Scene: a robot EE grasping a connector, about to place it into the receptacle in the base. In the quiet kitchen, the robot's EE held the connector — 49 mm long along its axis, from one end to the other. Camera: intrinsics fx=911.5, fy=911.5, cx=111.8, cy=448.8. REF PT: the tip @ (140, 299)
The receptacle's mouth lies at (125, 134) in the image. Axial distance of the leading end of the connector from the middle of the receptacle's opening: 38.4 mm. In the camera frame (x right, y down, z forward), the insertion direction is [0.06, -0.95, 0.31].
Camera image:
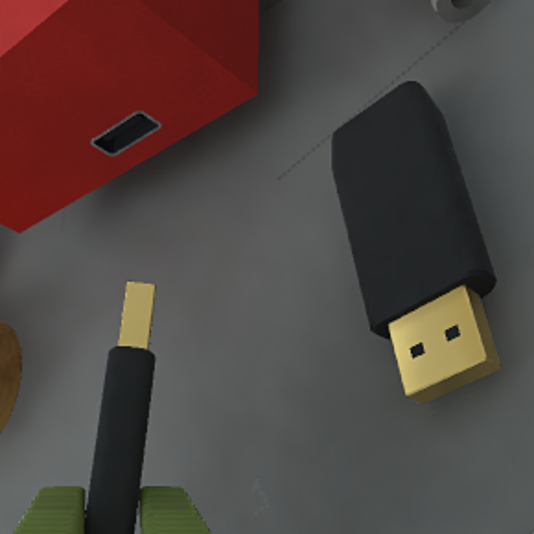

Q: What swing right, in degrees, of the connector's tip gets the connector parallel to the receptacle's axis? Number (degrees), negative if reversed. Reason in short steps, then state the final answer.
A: Tip at (140, 299)
30 mm back along its center line: (116, 480)
If it were straight, that would be at (130, 481)
The difference has a component of 13.8 px left
At about 6.73 px/mm, that's 13.8 / 6.73 = 2.1 mm
Its tail end leans asin(2.1 / 30) = 4° that way, so its tip points right
=> -4

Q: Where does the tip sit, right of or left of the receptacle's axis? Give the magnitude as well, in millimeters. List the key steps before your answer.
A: Tip at (140, 299), receptacle at (125, 134)
Gap along the axis ≈ 38.4 mm
Pushed straight in, it lands at (151, 98)
Its miss has a component of 23.7 px right
Scale that way ≈ 5.66 px/mm
Offset = 23.7 / 5.66 = 4.2 mm
=> Right, 4.2 mm

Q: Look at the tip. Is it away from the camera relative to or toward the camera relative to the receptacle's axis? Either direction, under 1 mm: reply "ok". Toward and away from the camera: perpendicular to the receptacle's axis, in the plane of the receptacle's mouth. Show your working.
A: Tip at (140, 299), receptacle at (125, 134)
Gap along the axis ≈ 38.4 mm
Pushed straight in, it lands at (151, 98)
Its miss has a component of 37.3 px toward the camera
Scale that way ≈ 3.7 px/mm
Offset = 37.3 / 3.7 = 10.1 mm
=> Toward

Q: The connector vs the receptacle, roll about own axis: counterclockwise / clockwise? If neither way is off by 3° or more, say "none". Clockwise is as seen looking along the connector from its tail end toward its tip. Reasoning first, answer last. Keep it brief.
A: Across its tip, its midline runs from (126, 298) to (154, 301)
Matched to the receptacle, that would run from (130, 294) to (150, 305)
So it's rolled about 43° counterclockwise
=> Counterclockwise

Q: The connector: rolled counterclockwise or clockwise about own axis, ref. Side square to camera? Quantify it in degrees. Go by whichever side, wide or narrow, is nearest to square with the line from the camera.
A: Counterclockwise, 2°

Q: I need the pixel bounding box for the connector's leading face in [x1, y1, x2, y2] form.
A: [125, 279, 156, 318]

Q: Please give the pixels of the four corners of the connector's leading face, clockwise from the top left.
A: (127, 279), (156, 283), (152, 318), (125, 315)

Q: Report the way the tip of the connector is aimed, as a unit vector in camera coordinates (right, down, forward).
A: [0.13, -0.94, 0.31]

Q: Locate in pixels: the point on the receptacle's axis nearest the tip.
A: (113, 325)
